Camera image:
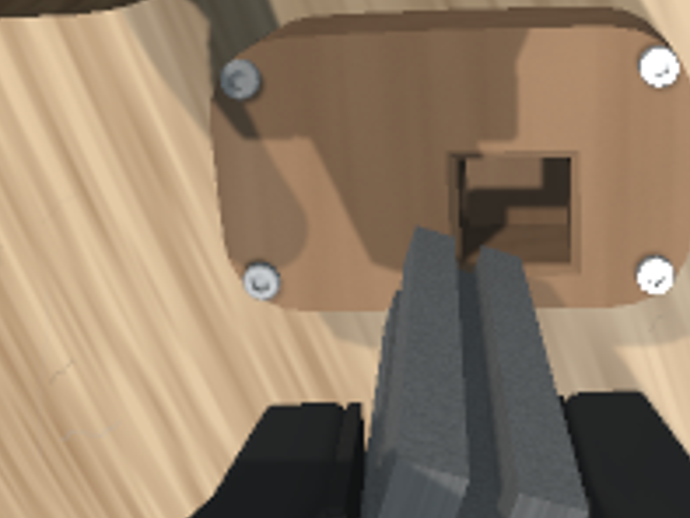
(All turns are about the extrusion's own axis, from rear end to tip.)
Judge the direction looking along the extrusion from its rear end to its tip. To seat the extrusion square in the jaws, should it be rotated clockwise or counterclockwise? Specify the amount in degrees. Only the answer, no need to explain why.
counterclockwise, 20°
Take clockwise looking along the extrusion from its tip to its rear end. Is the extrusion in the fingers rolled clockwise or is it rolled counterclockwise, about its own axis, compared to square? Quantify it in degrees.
counterclockwise, 20°
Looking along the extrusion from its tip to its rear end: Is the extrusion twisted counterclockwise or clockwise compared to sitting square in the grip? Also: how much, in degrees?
counterclockwise, 20°
